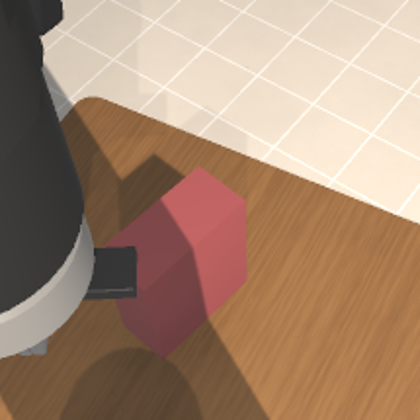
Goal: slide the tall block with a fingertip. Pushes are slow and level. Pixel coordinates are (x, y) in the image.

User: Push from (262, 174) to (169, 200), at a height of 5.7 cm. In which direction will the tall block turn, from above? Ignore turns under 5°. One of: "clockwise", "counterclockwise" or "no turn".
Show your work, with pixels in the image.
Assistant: In the image, it goes mostly left.
The center of mass is at (180, 268). Projected to the push's height, it's at (176, 246).
The push's line passes above the center of mass.
Pushing left, above the center of mass, turns it counterclockwise.
Answer: counterclockwise
